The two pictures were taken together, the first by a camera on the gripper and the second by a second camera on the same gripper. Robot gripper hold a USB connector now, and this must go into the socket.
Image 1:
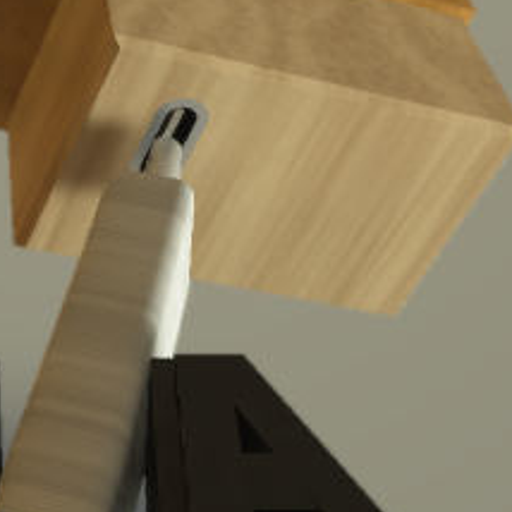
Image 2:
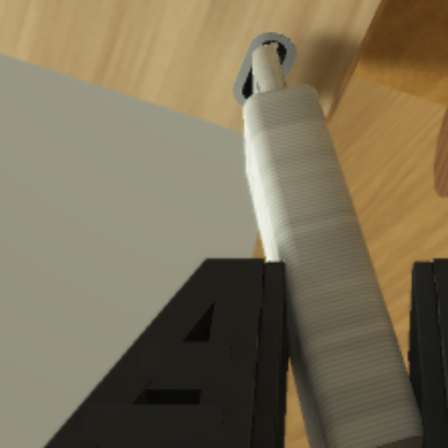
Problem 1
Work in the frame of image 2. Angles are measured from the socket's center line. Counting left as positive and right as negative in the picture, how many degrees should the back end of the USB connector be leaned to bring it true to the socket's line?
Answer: 21°
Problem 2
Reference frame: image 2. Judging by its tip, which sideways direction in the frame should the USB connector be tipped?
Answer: Right
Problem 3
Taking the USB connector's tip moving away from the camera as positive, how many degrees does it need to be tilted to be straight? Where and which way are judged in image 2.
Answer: 4°
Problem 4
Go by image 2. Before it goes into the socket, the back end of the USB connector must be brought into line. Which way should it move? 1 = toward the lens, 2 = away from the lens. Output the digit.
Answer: 1
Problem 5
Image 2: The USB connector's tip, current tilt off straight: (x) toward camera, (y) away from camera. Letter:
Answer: x
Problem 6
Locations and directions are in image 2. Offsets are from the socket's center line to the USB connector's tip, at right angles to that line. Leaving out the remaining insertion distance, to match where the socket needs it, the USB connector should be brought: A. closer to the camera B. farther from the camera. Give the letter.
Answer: B
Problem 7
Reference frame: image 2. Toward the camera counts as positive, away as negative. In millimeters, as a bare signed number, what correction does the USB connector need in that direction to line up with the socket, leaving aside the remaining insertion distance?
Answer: -2
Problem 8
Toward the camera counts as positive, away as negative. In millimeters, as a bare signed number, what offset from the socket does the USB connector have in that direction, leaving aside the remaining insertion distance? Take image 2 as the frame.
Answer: 2
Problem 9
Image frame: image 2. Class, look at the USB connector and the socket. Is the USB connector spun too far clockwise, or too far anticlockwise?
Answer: anticlockwise
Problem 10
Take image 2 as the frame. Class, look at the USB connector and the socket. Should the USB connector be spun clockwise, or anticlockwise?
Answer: clockwise
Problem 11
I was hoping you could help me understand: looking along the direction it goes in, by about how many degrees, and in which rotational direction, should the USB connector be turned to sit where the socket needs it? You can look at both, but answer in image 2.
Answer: 20° clockwise
